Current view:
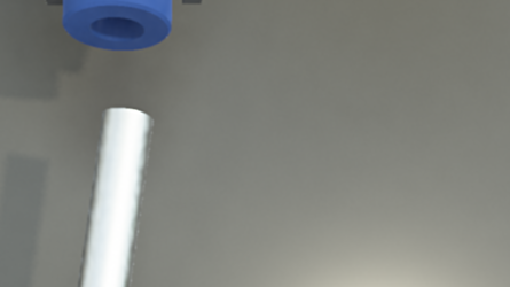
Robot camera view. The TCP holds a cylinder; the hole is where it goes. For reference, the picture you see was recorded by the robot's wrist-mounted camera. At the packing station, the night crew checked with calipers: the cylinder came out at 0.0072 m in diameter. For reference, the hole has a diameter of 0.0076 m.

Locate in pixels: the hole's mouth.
(117, 29)
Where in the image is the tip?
(127, 117)
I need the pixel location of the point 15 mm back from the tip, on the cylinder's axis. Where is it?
(113, 222)
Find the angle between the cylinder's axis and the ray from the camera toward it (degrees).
72
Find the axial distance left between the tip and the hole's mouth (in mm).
11.4
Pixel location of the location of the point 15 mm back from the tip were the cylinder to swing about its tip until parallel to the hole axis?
(125, 223)
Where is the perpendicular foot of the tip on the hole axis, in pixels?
(114, 111)
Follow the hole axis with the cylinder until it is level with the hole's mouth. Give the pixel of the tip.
(130, 37)
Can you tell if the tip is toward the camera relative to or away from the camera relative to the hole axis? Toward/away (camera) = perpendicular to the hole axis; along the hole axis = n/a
Away
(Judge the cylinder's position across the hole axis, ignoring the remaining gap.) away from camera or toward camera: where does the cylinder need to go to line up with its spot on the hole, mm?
toward camera, 2.4 mm
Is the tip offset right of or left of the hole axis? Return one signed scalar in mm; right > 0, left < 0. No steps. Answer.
1.8
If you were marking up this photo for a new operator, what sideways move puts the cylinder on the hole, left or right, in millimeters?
Left, 1.8 mm
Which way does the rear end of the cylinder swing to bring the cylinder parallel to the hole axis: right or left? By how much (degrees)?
6° right
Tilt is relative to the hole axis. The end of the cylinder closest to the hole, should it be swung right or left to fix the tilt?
It should be swung left.
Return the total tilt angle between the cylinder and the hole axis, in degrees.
6
